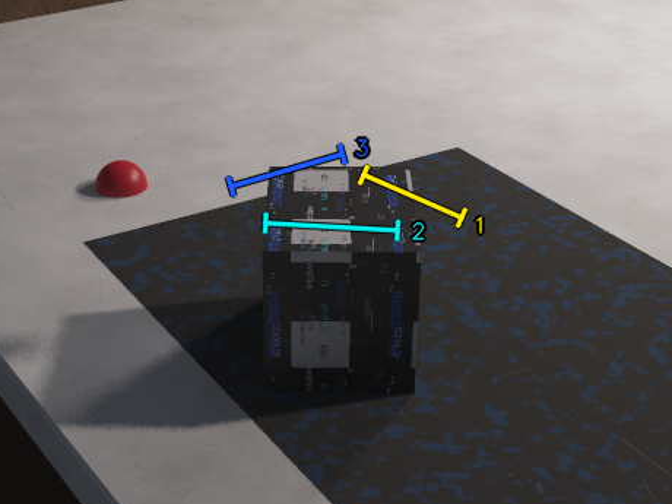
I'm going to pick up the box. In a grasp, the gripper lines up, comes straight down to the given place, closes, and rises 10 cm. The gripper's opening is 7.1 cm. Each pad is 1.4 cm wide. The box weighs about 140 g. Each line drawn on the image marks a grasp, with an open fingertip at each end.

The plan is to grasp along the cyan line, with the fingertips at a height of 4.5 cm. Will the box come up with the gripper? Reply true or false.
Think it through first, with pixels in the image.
Open fingertips: (265, 223) and (397, 230)
Way in: a finger hits the box at (402, 169).
Answer: false
